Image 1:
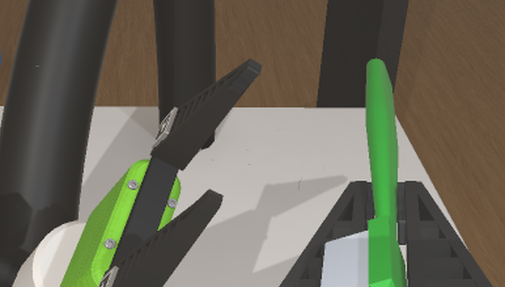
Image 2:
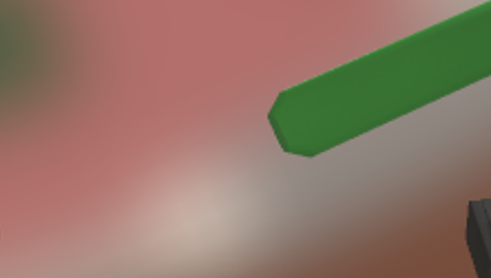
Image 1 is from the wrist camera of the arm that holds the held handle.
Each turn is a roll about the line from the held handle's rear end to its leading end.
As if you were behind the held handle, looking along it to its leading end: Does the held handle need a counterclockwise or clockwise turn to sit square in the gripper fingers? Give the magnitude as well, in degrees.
18° clockwise

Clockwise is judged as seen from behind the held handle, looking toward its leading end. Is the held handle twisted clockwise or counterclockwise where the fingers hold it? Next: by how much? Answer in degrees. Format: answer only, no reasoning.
18° counterclockwise

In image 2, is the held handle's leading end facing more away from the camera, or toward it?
Toward
